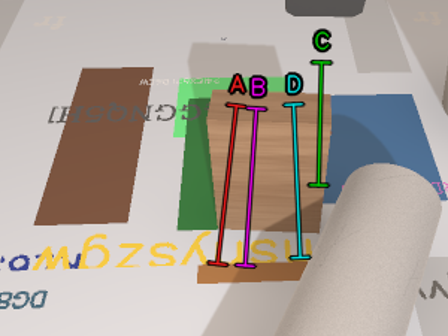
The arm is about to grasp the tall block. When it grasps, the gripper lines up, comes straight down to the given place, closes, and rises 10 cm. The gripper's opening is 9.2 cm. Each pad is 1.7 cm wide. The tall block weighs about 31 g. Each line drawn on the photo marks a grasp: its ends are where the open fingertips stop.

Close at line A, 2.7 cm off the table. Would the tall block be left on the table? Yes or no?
No
